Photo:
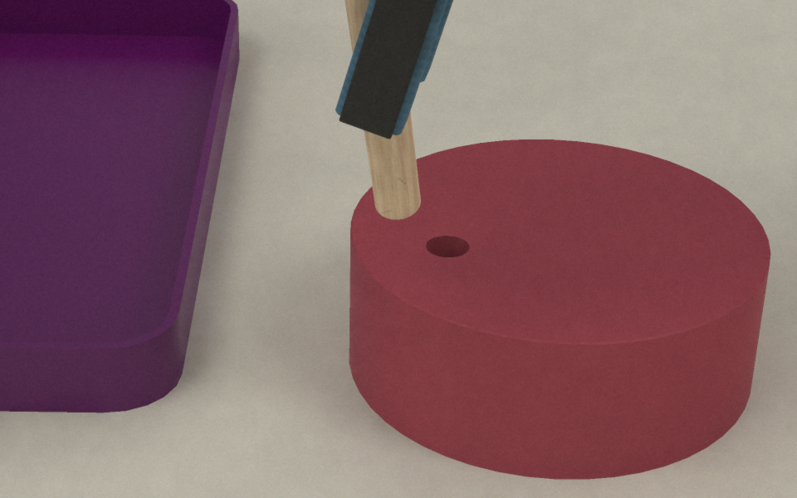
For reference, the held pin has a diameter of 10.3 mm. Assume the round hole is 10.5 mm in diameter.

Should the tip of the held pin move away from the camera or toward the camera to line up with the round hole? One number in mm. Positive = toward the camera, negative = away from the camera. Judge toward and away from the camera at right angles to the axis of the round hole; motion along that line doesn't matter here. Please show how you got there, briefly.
Tip at (397, 202), round hole at (447, 246)
Gap along the axis ≈ 22.0 mm
Pushed straight in, it lands at (395, 286)
Its miss has a component of 41.9 px toward the camera
Scale that way ≈ 2.15 px/mm
Offset = 41.9 / 2.15 = 19.5 mm
Answer: -19.5
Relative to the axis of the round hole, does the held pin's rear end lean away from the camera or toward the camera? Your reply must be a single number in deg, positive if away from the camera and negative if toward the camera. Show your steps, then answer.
If it were straight, the held pin would be seen about 62° from end-on
It's seen about 41° from end-on
Its rear end leans 62 - 41 = 21° toward the camera, so its tip points away from the camera
Answer: -21
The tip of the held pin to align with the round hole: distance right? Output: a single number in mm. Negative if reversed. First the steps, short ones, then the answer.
Tip at (397, 202), round hole at (447, 246)
Gap along the axis ≈ 22.0 mm
Pushed straight in, it lands at (395, 286)
Its miss has a component of 50.5 px left
Scale that way ≈ 4.27 px/mm
Offset = 50.5 / 4.27 = 11.8 mm
Answer: +11.8
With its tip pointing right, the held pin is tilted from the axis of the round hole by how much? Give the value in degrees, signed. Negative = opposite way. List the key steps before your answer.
Tip at (397, 202)
10 mm back along its center line: (393, 172)
If it were straight, that would be at (398, 162)
The difference has a component of 4.4 px left
At about 4.56 px/mm, that's 4.4 / 4.56 = 1.0 mm
Its rear end leans asin(1.0 / 10) = 6° that way, so its tip points right
Answer: +6
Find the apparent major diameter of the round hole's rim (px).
44 px
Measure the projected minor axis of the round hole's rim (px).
21 px
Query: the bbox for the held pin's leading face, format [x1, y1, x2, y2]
[375, 184, 420, 219]
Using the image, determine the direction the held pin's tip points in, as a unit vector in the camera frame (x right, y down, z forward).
[0.09, 0.63, 0.77]
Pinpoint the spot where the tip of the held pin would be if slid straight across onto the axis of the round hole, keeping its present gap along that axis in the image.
(451, 164)
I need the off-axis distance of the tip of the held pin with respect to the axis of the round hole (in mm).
22.8 mm
